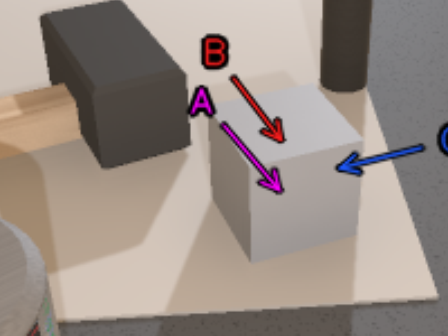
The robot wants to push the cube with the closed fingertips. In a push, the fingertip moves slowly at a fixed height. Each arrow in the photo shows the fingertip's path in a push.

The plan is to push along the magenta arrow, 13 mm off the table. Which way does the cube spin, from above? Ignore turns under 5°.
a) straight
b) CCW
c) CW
a
